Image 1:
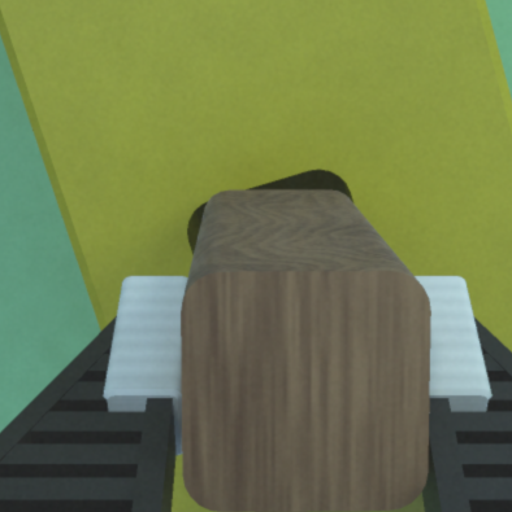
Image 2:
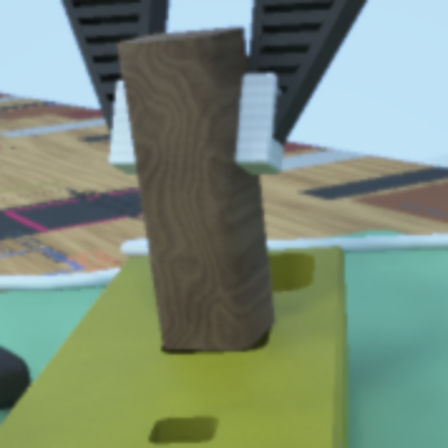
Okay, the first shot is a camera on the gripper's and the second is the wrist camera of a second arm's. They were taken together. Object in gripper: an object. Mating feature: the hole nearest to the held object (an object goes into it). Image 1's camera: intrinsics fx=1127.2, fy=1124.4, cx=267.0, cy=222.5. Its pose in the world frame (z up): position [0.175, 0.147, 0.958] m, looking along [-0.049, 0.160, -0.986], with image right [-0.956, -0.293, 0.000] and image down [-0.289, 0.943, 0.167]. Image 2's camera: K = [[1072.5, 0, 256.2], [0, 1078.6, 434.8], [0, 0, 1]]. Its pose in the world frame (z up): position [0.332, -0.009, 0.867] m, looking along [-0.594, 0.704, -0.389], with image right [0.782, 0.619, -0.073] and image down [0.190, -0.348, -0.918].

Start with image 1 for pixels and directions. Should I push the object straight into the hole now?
Not yet. Turn the object 17 degrees counterclockwise, as seen from its rear end. Then push it straight in.
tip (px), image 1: (279, 264)
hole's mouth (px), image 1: (284, 265)
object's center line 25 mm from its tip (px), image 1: (286, 297)
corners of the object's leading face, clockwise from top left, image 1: (203, 190), (355, 189), (353, 337), (204, 338)
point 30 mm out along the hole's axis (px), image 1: (287, 312)
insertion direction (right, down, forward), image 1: [0.00, -0.17, 0.99]
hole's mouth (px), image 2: (217, 335)
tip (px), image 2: (219, 333)
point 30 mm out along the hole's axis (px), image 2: (206, 214)
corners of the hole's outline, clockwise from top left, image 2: (173, 322), (273, 317), (266, 350), (157, 355)
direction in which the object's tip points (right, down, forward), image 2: [0.11, 0.91, 0.41]
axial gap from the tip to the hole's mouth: 1 mm
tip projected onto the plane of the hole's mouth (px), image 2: (219, 336)
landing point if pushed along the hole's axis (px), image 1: (279, 263)

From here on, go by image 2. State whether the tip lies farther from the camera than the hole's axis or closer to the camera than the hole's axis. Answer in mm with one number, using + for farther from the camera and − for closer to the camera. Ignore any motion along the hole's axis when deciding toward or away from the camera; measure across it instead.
-1
